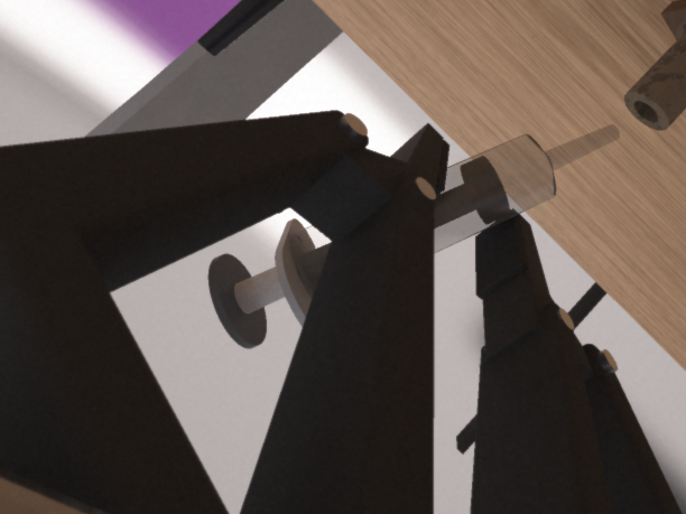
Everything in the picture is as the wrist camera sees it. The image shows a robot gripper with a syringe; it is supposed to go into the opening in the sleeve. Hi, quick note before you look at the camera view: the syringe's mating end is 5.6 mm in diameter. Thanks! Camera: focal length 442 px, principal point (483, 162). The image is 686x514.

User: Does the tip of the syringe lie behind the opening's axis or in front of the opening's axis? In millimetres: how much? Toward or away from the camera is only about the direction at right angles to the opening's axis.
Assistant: Behind, 19 mm

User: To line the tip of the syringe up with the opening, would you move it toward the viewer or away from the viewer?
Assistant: Toward

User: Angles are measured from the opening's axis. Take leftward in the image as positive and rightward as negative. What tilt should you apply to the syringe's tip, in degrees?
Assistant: 20°

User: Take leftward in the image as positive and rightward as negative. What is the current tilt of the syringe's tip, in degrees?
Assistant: -20°

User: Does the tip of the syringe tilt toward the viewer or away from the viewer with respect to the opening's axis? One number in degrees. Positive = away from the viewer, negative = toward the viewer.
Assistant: 9

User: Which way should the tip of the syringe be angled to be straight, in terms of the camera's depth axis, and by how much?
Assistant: Toward the camera, 9°
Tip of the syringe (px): (614, 131)
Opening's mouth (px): (645, 111)
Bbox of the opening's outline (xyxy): [633, 100, 658, 121]
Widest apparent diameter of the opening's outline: 29 px
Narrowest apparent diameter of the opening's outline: 13 px
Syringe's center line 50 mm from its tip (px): (448, 206)
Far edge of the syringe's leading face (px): (611, 134)
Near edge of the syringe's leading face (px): (617, 128)
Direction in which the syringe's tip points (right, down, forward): [0.90, -0.39, 0.21]
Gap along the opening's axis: 1 mm
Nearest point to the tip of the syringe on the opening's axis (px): (643, 114)
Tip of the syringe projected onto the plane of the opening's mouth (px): (617, 129)
